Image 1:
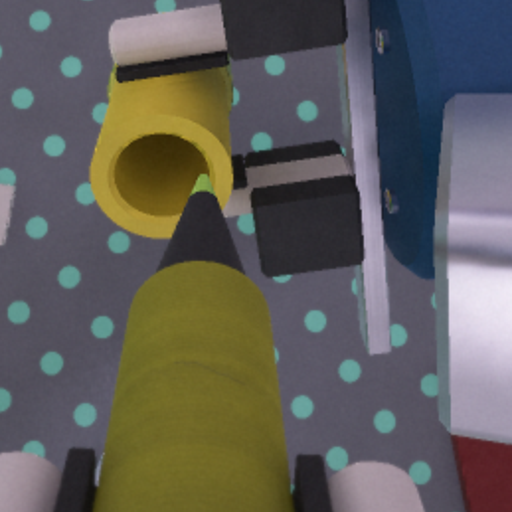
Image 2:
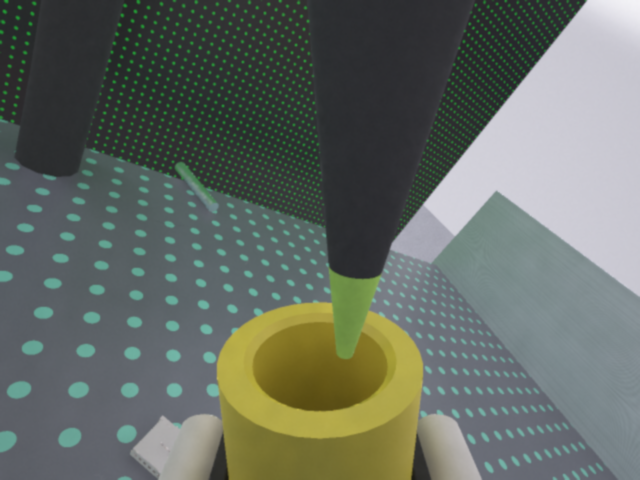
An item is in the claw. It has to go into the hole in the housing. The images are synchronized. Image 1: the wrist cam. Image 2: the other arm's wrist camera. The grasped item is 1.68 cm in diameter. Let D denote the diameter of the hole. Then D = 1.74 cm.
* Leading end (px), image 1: [203, 177]
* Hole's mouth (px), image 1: [161, 179]
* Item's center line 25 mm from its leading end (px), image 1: [201, 258]
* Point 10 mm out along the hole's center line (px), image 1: [158, 209]
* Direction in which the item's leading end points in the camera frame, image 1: [0.01, -0.34, 0.94]
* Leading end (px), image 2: [344, 353]
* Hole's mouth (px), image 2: [319, 352]
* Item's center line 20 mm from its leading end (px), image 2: [369, 154]
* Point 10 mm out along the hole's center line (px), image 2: [319, 282]
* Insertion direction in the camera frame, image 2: [0.00, 0.94, 0.33]
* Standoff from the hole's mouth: 6 mm
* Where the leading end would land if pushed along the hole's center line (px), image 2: [343, 399]
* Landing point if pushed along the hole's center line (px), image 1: [203, 160]
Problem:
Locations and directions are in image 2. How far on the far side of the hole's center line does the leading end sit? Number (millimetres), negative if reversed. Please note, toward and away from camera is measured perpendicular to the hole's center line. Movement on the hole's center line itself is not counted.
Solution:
-8
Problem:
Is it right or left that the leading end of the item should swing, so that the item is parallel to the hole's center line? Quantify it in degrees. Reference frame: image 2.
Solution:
5° right
